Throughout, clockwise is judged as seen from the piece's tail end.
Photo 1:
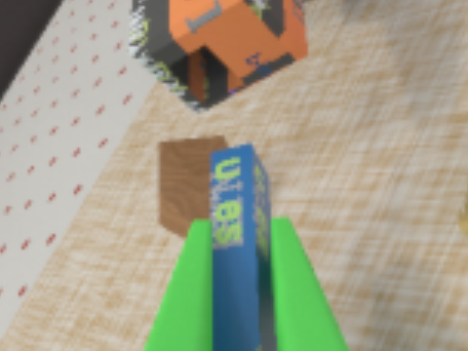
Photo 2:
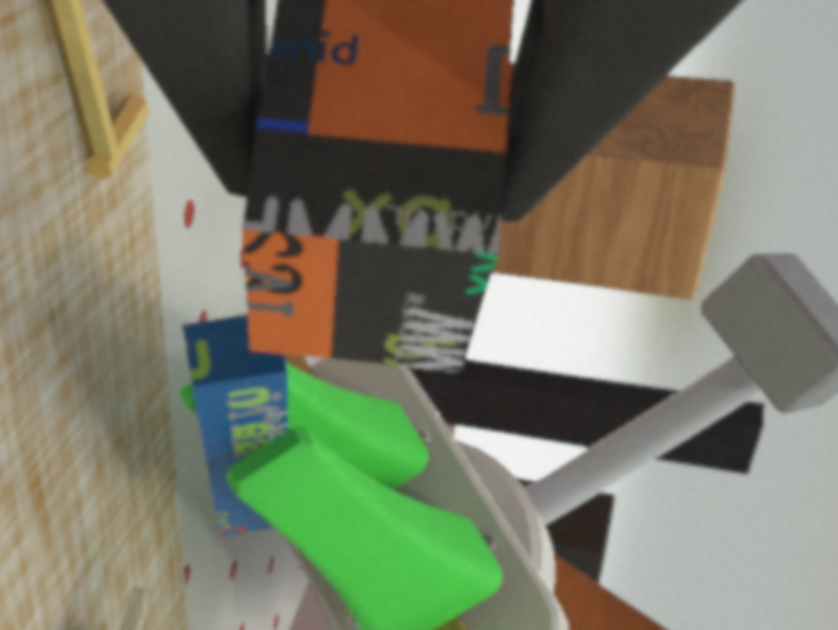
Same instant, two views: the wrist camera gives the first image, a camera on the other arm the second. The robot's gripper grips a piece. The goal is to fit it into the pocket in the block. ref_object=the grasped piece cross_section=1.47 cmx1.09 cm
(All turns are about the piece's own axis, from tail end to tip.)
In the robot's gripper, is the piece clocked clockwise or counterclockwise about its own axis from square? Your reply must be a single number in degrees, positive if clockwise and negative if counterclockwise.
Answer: -18
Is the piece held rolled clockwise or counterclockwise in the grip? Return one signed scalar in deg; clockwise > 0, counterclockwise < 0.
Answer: -18
